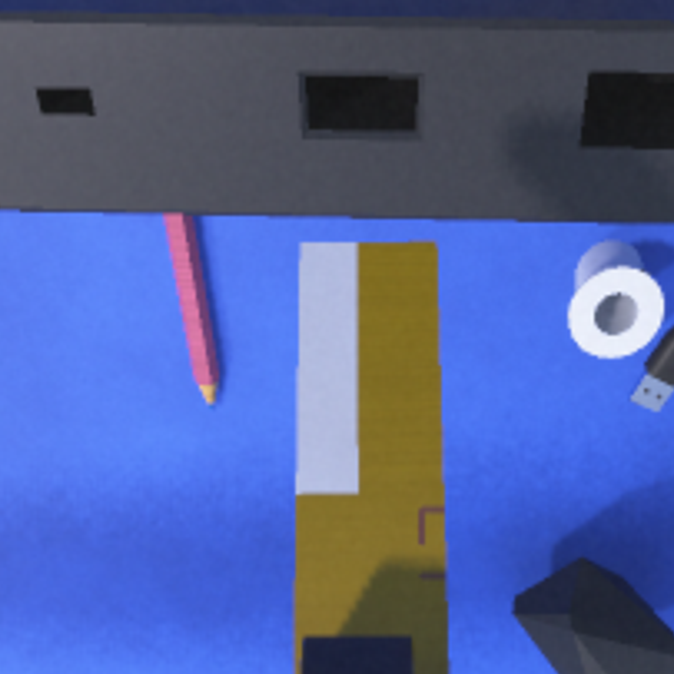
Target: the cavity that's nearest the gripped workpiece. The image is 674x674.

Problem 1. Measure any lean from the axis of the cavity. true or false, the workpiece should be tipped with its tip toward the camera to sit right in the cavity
false
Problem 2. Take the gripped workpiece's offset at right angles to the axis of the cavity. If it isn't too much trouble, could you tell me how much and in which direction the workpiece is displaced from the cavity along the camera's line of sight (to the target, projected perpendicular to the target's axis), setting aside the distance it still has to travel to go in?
2.7 mm toward the camera
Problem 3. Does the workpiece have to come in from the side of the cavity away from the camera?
No
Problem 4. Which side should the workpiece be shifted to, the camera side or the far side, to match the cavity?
The far side, 2.7 mm.
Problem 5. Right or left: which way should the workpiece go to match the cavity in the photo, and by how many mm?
Left, 5.5 mm
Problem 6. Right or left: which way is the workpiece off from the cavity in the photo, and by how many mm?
Right, 5.5 mm
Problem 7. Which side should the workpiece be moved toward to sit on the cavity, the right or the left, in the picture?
left
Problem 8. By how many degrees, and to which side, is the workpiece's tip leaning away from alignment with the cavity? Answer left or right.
7 degrees, left
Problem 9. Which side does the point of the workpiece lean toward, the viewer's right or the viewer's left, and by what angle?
The viewer's left, 7°
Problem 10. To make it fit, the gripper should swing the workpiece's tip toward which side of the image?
Right
